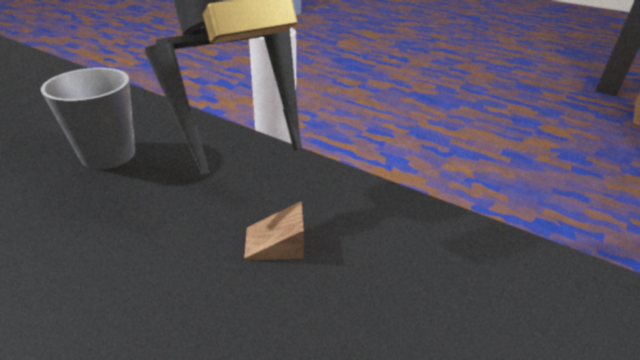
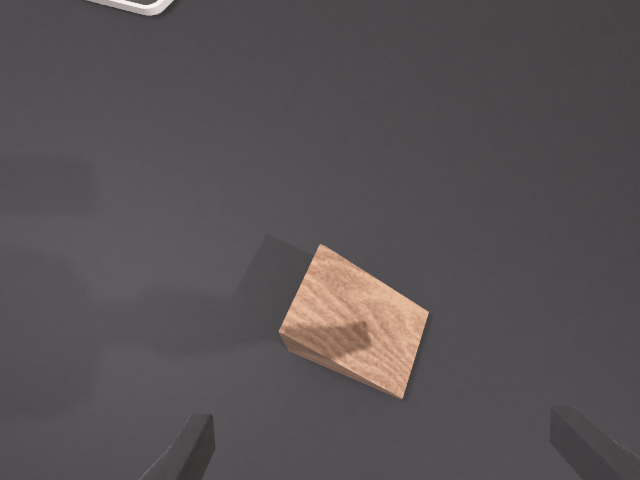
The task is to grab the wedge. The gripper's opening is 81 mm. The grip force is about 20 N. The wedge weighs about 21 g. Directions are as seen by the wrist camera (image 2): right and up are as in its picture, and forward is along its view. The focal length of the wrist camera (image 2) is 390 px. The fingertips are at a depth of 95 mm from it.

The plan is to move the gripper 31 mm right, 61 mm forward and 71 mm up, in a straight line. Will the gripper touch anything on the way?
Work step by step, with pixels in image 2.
Path of the gripper's tip: (379, 427) to (435, 176)
Height above the table: 65 mm to 44 mm
Nothing is in the way.
Answer: No
